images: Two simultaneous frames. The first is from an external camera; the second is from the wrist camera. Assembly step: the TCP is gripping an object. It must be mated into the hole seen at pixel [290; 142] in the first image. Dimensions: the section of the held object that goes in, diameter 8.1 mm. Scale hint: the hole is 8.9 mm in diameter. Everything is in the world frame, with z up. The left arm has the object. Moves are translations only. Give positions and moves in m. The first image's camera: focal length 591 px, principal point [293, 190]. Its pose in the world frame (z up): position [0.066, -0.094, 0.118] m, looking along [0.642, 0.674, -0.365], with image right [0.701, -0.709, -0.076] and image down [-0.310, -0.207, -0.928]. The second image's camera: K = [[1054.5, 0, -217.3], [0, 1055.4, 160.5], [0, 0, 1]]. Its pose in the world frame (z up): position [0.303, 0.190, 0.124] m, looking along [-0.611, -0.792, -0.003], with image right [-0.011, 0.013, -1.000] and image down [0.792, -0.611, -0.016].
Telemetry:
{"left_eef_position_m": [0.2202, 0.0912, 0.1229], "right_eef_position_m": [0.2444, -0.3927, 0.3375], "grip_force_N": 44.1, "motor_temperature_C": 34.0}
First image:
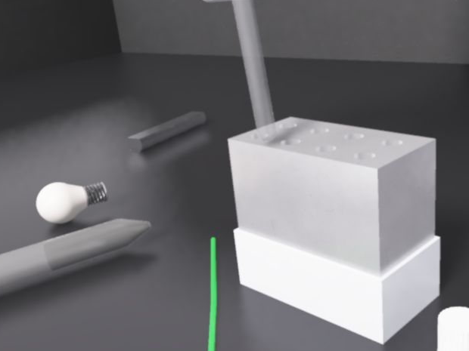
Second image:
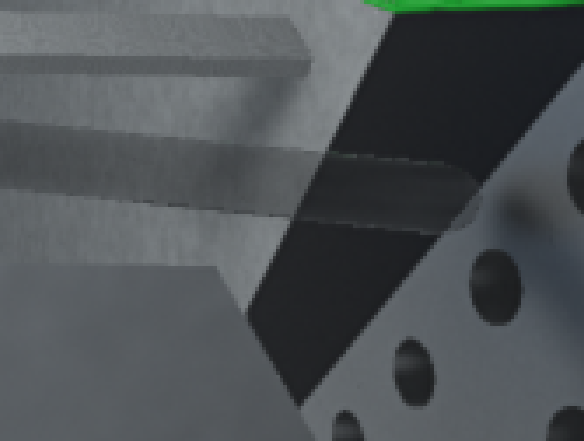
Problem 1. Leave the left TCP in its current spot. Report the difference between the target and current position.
[0.0000, 0.0000, 0.0000]
